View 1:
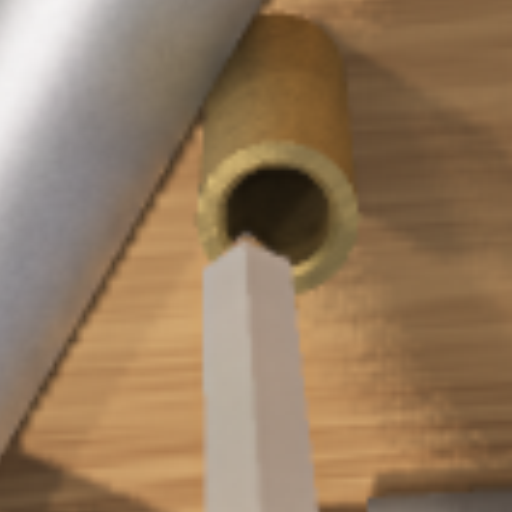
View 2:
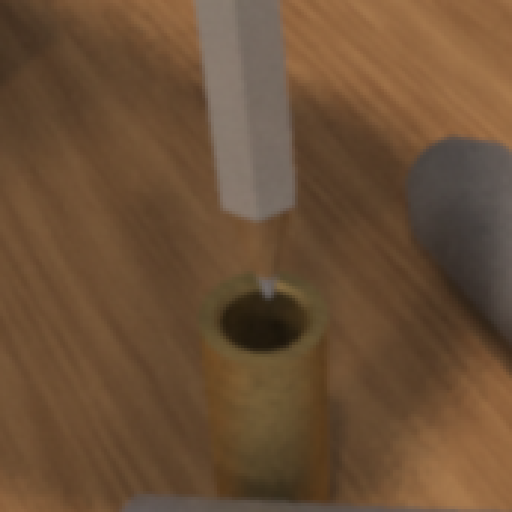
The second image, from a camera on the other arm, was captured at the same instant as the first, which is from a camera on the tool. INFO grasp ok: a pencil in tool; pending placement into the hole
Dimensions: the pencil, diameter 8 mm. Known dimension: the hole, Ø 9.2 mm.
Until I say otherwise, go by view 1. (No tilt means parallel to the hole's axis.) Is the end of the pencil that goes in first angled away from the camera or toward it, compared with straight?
away

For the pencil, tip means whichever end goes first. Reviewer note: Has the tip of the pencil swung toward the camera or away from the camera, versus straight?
The tip has swung 2° away from the camera.

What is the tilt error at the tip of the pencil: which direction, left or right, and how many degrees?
Left, 2°

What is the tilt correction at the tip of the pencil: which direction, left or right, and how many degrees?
Right, 2°

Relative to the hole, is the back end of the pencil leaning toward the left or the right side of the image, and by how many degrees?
Toward the right side, 2 degrees

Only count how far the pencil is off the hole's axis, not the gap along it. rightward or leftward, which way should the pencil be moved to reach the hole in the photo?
rightward

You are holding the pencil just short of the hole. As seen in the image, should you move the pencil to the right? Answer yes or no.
Yes

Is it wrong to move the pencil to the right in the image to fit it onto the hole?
No
